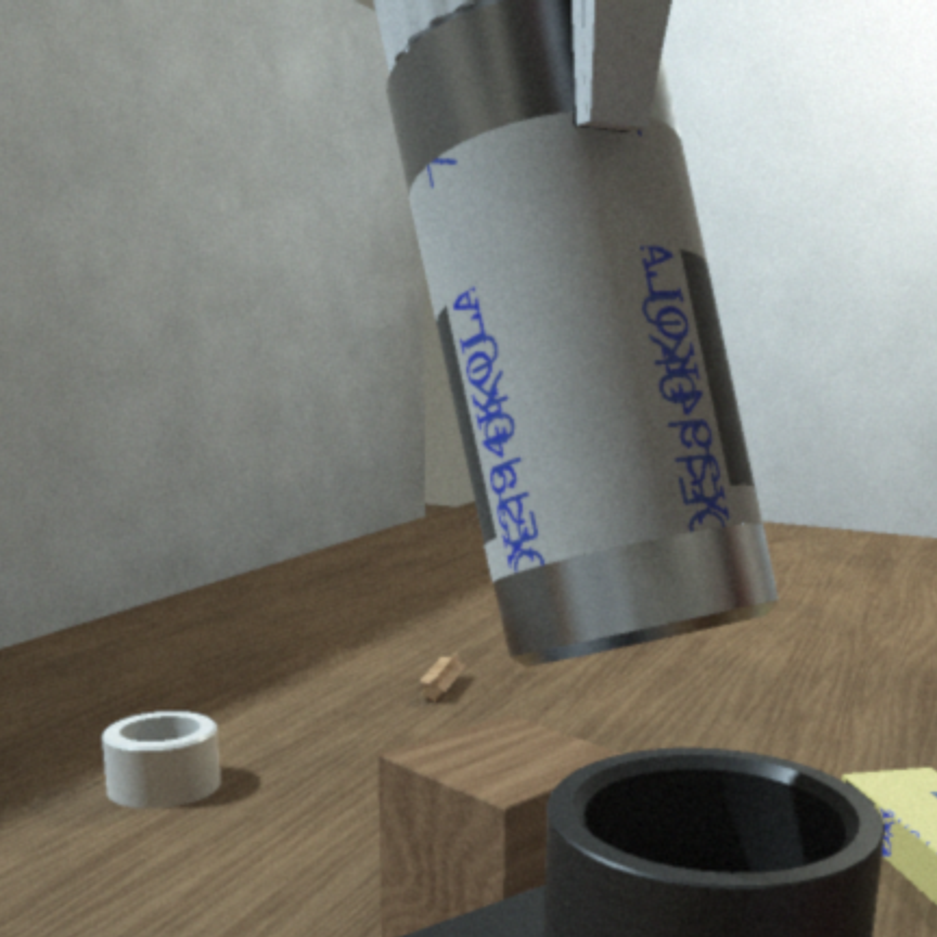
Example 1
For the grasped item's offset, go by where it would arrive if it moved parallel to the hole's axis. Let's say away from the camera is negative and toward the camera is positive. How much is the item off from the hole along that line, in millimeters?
+6.2 mm
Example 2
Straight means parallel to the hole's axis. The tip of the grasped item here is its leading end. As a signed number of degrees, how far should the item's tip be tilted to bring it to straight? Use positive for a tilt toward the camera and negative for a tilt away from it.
-14°
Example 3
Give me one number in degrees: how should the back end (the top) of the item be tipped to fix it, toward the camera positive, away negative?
+14°
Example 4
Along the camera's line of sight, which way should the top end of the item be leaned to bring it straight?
Toward the camera
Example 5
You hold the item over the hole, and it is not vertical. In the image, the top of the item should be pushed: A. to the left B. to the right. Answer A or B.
B
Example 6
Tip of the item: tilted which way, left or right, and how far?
16° to the right
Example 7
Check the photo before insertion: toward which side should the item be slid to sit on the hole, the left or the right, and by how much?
The right, 12.6 mm
